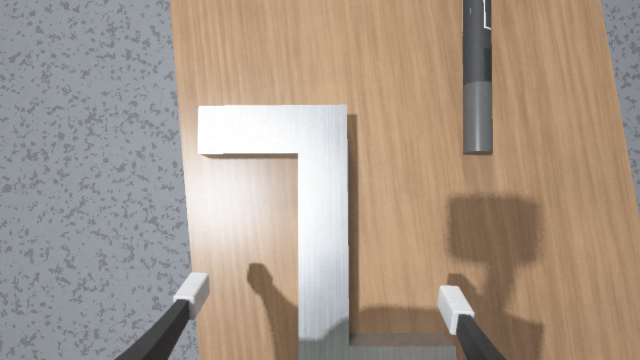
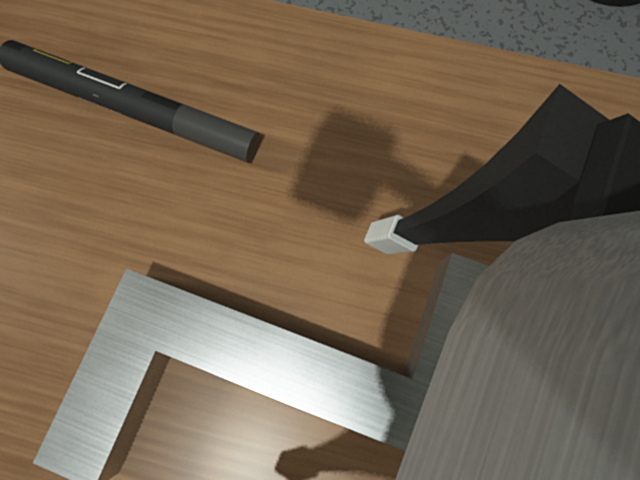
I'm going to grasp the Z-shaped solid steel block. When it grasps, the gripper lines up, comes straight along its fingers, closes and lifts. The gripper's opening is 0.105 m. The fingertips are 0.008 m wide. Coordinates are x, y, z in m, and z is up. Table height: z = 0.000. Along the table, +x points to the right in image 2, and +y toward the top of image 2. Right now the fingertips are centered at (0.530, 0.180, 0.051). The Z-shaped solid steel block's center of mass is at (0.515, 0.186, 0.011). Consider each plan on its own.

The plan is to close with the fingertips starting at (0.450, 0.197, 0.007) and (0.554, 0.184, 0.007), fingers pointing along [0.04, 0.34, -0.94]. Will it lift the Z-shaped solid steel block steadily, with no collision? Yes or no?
No

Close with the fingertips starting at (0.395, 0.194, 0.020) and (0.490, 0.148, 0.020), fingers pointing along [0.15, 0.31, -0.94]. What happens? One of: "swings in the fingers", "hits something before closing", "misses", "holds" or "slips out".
slips out

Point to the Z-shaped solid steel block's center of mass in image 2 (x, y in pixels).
(285, 363)
